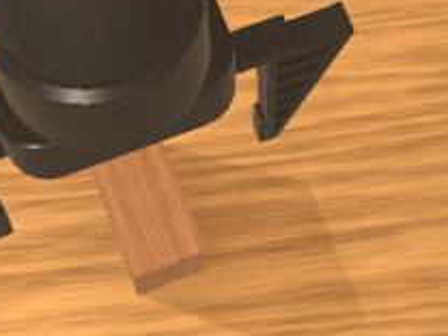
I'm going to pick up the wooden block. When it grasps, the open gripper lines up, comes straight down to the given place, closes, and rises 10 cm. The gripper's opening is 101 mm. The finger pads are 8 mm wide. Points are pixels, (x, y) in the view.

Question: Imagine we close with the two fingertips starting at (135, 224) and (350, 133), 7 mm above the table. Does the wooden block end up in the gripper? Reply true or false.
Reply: false
